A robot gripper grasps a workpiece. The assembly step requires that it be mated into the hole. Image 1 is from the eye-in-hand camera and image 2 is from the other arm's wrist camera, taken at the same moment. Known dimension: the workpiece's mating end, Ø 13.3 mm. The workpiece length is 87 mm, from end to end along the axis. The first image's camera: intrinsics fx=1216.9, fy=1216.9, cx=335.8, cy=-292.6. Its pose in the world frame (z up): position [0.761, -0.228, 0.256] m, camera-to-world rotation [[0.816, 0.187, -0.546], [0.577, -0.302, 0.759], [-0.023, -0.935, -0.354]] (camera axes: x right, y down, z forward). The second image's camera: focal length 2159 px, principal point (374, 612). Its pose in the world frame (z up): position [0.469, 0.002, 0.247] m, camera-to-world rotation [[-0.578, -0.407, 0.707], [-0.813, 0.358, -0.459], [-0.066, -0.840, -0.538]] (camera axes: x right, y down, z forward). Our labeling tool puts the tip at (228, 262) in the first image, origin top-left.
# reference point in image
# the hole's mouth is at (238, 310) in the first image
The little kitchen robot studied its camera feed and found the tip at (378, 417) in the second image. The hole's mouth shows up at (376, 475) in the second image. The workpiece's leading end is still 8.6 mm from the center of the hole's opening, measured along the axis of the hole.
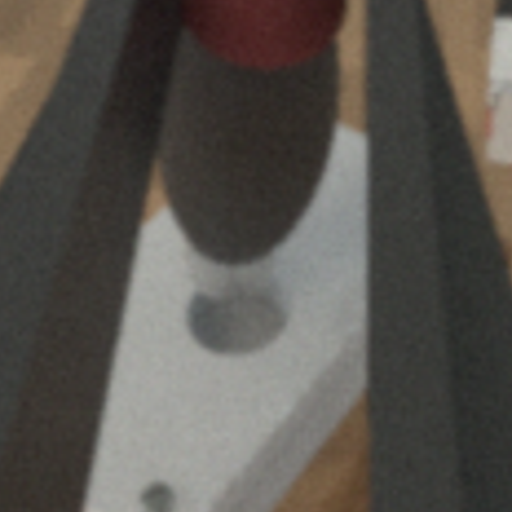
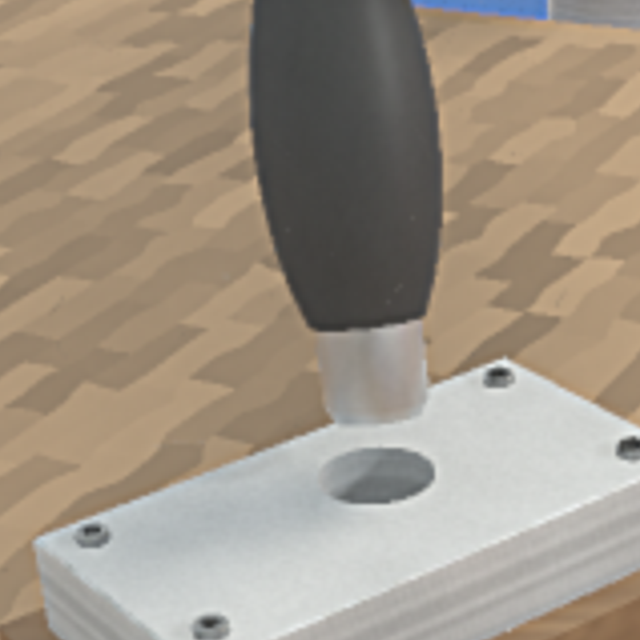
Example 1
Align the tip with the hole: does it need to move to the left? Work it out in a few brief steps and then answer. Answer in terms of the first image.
Tip at (228, 262), hole at (238, 310)
Gap along the axis ≈ 8.6 mm
Pushed straight in, it lands at (231, 309)
Its miss has a component of 6.7 px to the left
Scale that way ≈ 7.01 px/mm
Offset = 6.7 / 7.01 = 1.0 mm
=> No

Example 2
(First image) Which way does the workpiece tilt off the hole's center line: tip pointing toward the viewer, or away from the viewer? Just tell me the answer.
Away

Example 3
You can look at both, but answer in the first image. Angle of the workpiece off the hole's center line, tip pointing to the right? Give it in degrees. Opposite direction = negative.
-6

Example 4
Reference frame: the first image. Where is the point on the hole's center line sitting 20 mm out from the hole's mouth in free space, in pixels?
(230, 200)

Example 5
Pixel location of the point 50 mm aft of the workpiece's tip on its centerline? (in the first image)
(257, 33)

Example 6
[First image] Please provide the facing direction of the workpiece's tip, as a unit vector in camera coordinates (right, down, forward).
[-0.12, 0.80, 0.58]

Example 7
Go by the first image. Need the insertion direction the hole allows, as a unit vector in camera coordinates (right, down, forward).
[0.02, 0.93, 0.35]

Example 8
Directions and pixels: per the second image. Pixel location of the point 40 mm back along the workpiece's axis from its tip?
(340, 90)

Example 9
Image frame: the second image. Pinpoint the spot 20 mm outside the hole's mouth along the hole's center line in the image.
(365, 332)

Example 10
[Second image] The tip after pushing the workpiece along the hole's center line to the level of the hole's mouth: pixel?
(382, 477)
